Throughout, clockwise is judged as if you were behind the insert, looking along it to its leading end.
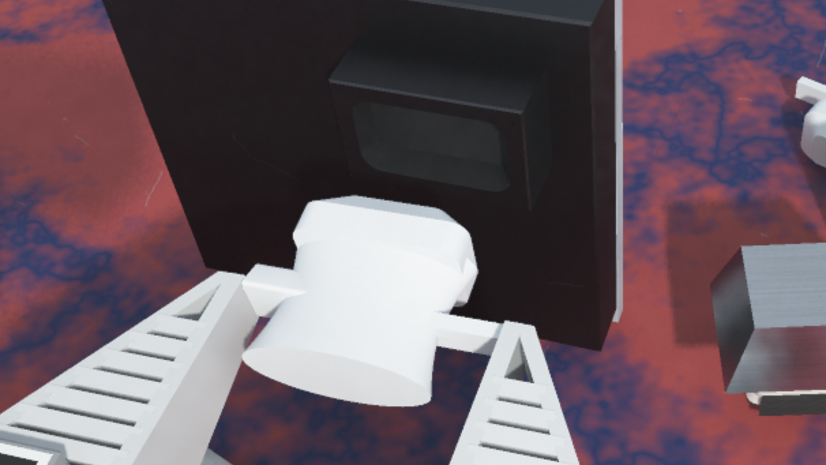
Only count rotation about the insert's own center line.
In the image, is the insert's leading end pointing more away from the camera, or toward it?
away
